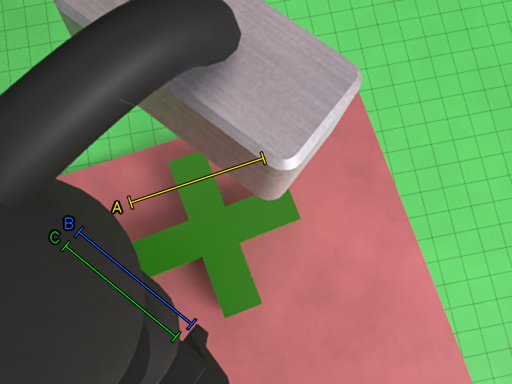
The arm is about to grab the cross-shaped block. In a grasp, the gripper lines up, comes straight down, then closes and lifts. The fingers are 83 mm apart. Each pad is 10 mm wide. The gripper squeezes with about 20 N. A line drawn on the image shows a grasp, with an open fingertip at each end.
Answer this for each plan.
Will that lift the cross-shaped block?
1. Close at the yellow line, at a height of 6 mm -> Yes
